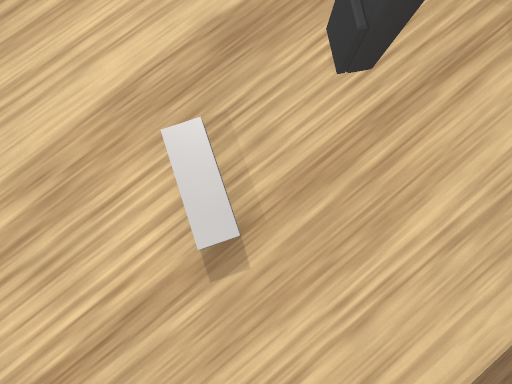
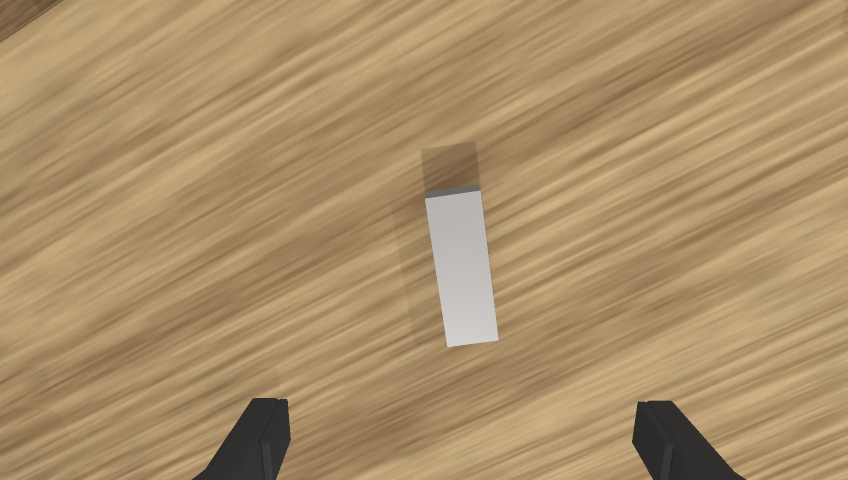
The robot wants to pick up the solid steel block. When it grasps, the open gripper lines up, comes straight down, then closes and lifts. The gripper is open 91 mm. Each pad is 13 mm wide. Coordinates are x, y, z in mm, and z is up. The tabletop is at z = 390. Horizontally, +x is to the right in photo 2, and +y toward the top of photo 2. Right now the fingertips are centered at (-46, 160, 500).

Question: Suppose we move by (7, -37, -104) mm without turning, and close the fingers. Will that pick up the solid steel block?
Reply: No

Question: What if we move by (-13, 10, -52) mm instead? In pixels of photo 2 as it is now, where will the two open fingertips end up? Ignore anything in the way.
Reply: (286, 302) and (543, 304)

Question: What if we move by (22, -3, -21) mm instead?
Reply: (381, 385) and (680, 386)

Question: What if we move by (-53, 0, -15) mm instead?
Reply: (121, 386) and (431, 388)

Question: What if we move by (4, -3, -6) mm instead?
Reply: (311, 415) and (639, 417)

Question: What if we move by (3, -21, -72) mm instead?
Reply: (343, 354) and (567, 356)

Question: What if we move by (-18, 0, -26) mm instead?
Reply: (253, 367) and (545, 369)

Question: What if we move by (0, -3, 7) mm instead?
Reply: (284, 445) and (642, 447)
